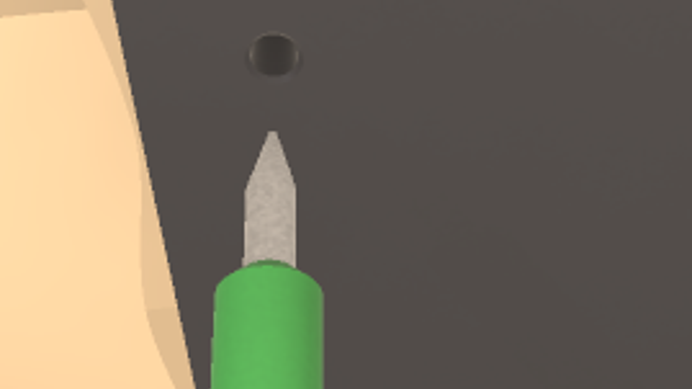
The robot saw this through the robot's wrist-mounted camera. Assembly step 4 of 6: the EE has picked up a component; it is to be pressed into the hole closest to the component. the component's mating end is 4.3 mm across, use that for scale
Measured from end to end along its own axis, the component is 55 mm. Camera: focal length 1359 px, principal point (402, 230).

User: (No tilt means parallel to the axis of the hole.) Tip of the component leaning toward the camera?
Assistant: Yes
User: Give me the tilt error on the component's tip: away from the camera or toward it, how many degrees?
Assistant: Toward the camera, 16.7°
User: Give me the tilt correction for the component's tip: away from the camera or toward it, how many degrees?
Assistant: Away from the camera, 16.7°
